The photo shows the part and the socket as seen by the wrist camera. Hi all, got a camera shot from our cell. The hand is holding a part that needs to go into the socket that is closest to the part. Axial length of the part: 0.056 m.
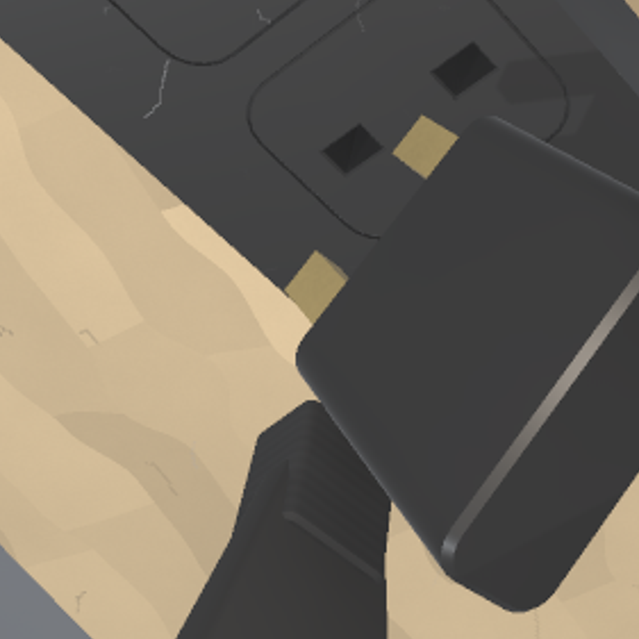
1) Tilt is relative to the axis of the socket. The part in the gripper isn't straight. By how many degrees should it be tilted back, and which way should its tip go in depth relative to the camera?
19°, tip toward the camera
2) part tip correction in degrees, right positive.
26
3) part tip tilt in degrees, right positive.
-26
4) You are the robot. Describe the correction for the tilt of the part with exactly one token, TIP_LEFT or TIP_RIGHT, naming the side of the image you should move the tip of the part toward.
TIP_RIGHT
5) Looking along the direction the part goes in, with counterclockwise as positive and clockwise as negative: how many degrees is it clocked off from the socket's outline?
3°
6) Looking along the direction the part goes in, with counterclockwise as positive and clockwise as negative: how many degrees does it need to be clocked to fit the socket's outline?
-3°
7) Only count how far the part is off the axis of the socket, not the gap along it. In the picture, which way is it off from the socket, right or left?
left
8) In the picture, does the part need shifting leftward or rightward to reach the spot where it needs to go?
It needs shifting rightward.
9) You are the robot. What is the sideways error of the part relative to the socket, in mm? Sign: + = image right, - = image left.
-3.6 mm
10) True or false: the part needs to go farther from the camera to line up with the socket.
False
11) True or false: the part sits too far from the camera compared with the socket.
True
